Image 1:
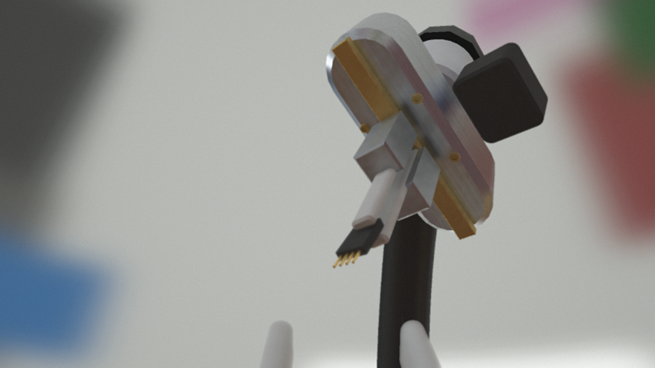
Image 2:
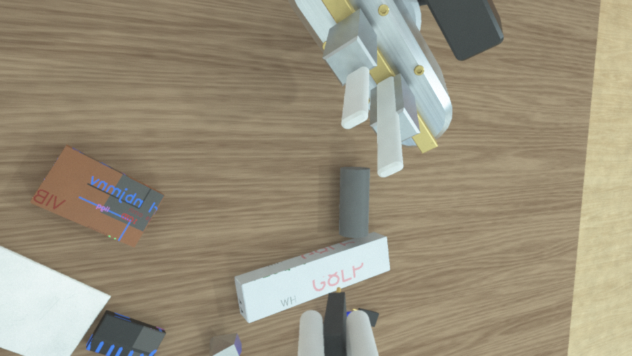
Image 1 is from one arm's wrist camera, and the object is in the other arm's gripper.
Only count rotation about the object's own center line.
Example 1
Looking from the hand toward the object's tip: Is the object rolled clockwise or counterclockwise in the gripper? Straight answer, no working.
Counterclockwise
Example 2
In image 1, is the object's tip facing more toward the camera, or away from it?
Toward
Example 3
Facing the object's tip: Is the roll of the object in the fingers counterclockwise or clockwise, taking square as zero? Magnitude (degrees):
Clockwise, 5 degrees
